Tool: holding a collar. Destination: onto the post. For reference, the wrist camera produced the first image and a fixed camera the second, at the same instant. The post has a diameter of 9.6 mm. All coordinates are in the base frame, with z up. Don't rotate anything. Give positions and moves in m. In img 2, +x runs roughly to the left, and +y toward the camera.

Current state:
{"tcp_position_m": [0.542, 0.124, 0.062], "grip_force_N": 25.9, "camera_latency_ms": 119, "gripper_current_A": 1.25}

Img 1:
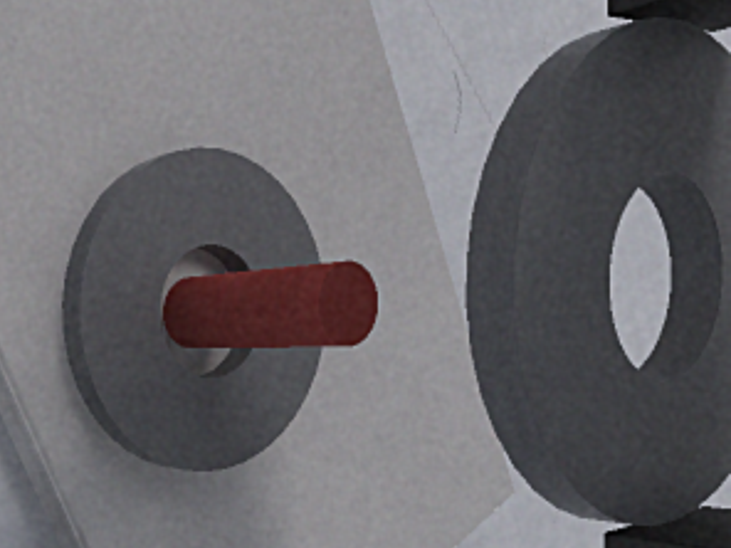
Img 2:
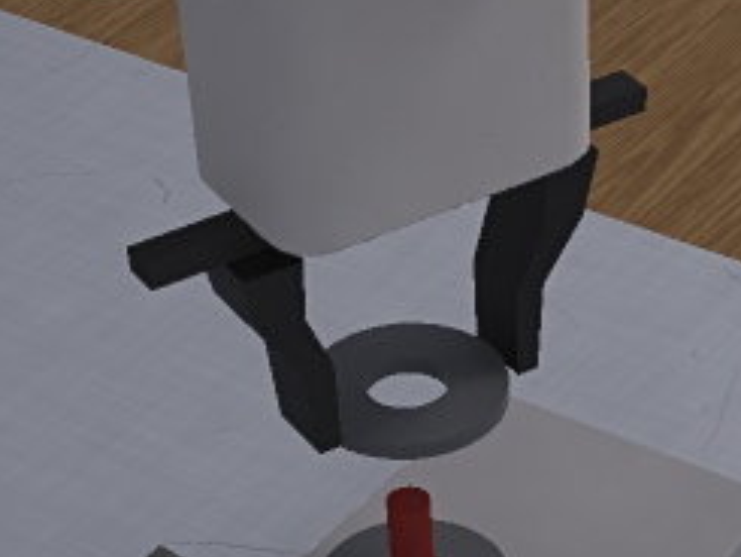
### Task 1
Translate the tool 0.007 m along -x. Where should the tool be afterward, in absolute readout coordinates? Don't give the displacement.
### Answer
[0.535, 0.124, 0.062]
